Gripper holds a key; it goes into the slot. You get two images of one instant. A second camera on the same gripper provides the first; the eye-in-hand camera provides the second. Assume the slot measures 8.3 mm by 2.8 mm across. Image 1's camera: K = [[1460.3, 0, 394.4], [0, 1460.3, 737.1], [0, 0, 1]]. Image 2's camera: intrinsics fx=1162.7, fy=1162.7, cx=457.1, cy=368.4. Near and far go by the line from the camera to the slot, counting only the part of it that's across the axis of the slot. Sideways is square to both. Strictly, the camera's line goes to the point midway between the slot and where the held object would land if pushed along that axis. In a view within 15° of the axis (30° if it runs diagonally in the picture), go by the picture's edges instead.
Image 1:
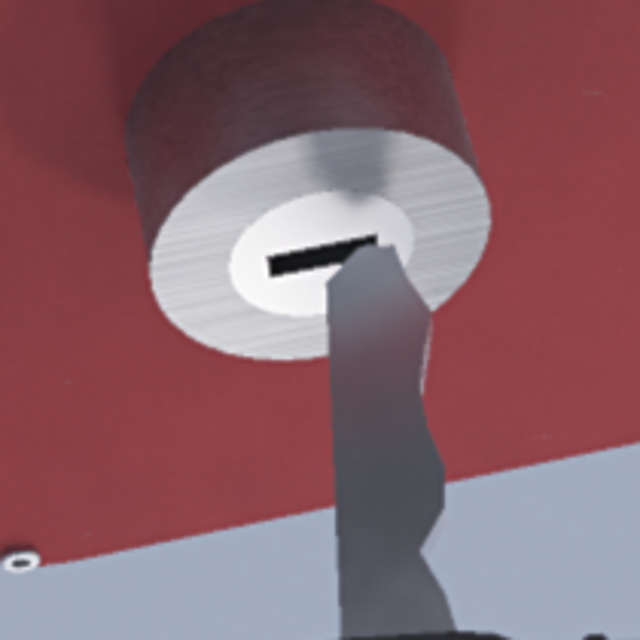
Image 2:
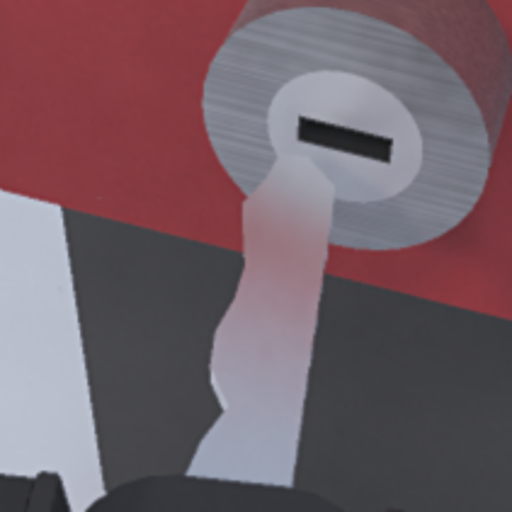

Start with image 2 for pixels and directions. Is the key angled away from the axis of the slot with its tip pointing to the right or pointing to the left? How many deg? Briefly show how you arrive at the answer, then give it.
Tip at (293, 164)
30 mm back along its center line: (239, 469)
If it were straight, that would be at (168, 433)
The difference has a component of 79.1 px to the right
At about 14.43 px/mm, that's 79.1 / 14.43 = 5.5 mm
Its rear end leans asin(5.5 / 30) = 11° that way, so its tip points to the left
Answer: 11° left

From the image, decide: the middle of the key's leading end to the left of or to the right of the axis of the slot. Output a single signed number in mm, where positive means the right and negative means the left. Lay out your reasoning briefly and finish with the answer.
Tip at (293, 164), slot at (344, 139)
Gap along the axis ≈ 2.4 mm
Pushed straight in, it lands at (301, 146)
Its miss has a component of 36.5 px to the left
Scale that way ≈ 11.74 px/mm
Offset = 36.5 / 11.74 = 3.1 mm
Answer: -3.1

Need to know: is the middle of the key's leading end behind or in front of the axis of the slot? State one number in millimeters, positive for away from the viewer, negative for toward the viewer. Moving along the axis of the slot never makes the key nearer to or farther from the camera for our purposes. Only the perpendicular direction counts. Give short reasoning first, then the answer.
Image 2: tip at (293, 164), slot at (344, 139)
Image 1: tip at (378, 256), slot at (322, 255)
Let g be the gap along the axis, d the offset away from image 2's camera, and s the offset to the right in image 2
s ≈ -3.1 mm
In image 2 it looks 3.7 mm out along the axis: 0.65 g + 0.76 d + 0.02 s = 3.7
In image 1 it looks 1.0 mm out along the axis: 0.8 g - 0.57 d - 0.2 s = 1.0
Solving: g = 2.5 mm, d = 2.8 mm
Answer: 2.8

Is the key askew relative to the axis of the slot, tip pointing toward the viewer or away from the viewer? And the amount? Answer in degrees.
3° toward

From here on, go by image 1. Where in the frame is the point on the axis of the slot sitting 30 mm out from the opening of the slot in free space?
(413, 622)

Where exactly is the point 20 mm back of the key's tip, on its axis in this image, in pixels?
(393, 489)

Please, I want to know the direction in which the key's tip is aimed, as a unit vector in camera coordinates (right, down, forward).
[-0.05, -0.91, 0.42]

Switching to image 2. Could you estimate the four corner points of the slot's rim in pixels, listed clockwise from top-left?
(298, 114), (393, 138), (390, 163), (297, 140)

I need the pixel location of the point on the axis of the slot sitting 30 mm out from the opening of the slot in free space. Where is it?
(232, 402)

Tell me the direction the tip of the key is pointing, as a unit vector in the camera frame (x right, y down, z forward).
[0.05, -0.83, 0.56]

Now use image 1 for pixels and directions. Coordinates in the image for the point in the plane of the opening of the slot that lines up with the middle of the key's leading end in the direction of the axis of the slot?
(371, 228)

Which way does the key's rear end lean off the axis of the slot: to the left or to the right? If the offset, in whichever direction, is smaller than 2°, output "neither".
Left

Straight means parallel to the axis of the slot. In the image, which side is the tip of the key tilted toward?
Right

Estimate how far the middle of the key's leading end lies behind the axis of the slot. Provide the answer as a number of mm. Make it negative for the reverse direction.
-1.5

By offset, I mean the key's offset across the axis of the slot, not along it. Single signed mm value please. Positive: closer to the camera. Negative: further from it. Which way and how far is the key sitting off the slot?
1.5
